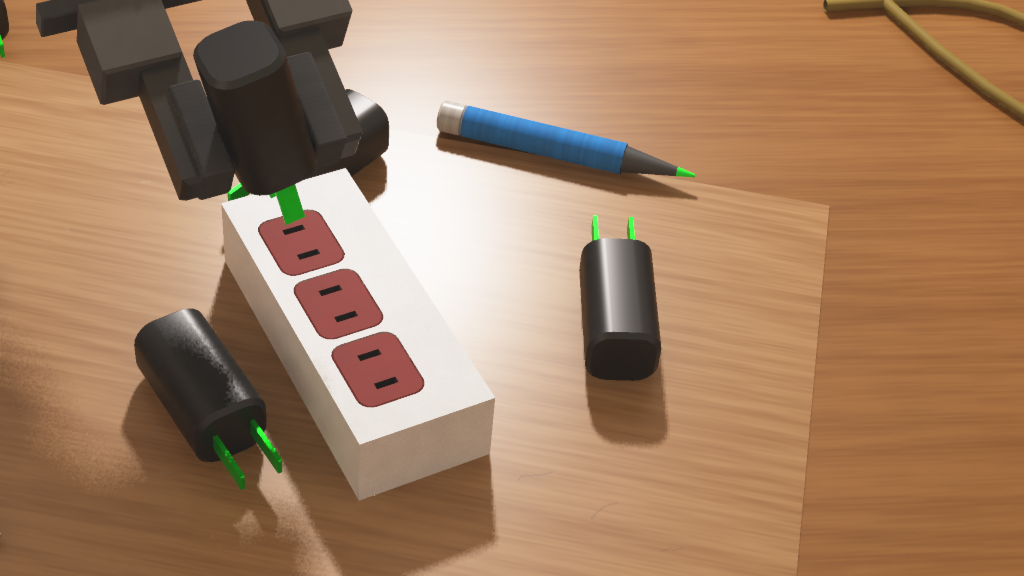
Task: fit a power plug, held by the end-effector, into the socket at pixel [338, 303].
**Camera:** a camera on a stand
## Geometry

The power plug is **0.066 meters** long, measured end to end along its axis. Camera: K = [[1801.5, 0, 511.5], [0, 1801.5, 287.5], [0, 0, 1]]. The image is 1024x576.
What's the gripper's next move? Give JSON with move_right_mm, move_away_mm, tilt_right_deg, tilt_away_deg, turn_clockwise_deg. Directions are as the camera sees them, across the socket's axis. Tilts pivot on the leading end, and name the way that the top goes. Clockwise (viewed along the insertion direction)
{"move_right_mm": 15.4, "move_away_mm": -1.5, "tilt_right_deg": 11, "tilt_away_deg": 5, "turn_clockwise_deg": -1}
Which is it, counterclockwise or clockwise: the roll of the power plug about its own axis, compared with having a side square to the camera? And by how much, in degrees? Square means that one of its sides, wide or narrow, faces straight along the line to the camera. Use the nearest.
9 degrees counterclockwise
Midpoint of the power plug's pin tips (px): (287, 206)
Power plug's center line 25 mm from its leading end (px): (269, 151)
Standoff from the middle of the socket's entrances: 41.3 mm
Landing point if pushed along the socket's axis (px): (290, 300)
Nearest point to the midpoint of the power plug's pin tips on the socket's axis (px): (338, 209)
